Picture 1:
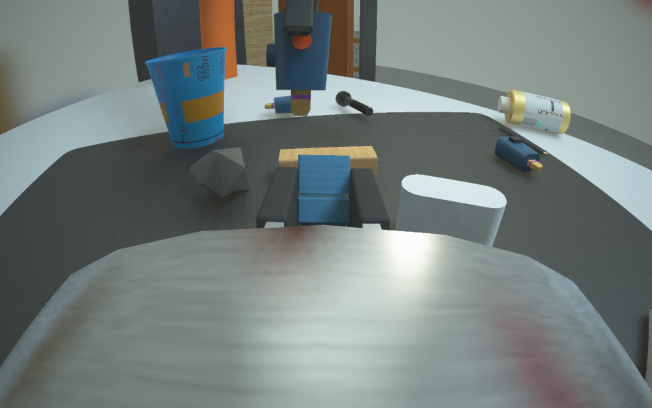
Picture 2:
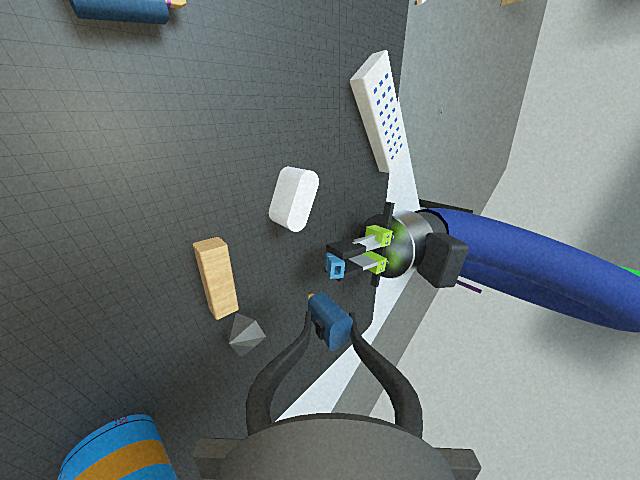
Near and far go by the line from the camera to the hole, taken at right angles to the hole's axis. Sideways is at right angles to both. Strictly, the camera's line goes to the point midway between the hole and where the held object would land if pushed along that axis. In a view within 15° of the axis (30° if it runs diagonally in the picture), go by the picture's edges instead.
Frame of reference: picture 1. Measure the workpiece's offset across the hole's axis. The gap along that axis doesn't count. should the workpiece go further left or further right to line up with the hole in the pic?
further right

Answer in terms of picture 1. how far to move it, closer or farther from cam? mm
closer, 30.6 mm

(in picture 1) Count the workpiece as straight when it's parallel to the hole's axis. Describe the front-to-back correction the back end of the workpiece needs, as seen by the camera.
Leaning away from the camera
